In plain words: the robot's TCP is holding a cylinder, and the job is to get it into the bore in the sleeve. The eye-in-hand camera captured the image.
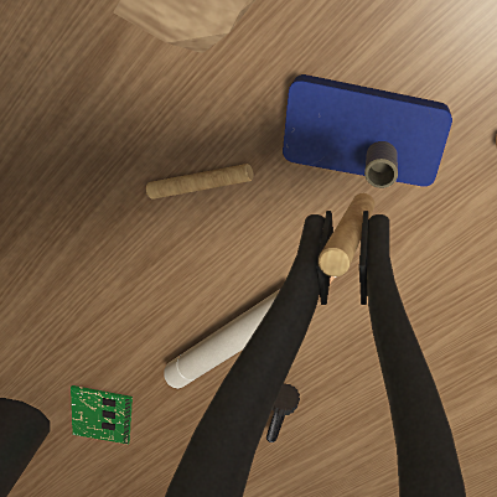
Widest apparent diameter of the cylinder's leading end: 19 px
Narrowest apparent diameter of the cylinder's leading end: 18 px
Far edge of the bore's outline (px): (380, 185)
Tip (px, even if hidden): (363, 203)
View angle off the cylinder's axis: 20.3 deg
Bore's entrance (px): (381, 174)
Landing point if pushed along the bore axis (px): (366, 173)

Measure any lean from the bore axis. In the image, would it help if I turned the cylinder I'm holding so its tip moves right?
No

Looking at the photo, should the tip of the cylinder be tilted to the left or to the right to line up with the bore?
To the left.

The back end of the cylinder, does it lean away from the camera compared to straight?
No

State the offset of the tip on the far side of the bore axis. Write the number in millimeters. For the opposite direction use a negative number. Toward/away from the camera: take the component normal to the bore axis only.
0

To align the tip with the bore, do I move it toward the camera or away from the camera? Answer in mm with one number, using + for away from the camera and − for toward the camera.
0
